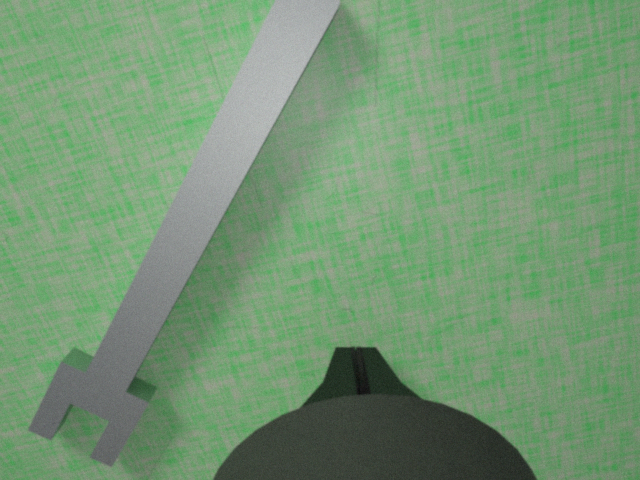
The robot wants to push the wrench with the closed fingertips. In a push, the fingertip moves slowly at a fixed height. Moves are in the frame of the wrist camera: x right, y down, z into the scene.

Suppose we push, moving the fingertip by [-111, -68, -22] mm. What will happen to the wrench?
It slides, and turns counterclockwise by about 30° (seen from above).

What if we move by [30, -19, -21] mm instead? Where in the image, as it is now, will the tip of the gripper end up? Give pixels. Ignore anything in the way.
[454, 326]
